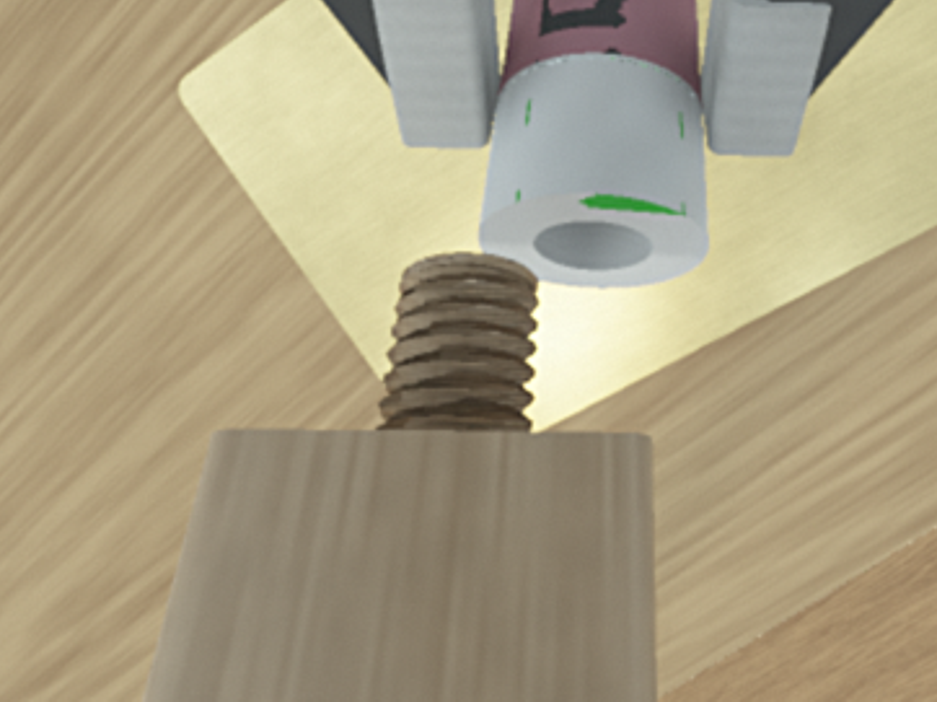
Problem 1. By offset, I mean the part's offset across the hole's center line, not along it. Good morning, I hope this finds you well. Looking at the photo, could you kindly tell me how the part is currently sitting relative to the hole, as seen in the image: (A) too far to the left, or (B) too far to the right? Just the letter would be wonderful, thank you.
A

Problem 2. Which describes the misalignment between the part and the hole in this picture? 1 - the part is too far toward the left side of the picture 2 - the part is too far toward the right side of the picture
1

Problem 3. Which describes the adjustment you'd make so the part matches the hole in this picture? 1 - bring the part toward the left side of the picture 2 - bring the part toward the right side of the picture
2

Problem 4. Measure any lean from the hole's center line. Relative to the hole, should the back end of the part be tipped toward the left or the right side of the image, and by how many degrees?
Toward the left side, 2 degrees

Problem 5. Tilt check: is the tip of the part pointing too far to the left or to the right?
left

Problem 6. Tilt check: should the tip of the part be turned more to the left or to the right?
right

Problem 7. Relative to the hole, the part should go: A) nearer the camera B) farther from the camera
B

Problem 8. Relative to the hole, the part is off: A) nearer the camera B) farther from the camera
A

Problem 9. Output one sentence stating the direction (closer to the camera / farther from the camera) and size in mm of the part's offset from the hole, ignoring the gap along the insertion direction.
The part is 10.3 mm closer to the camera.
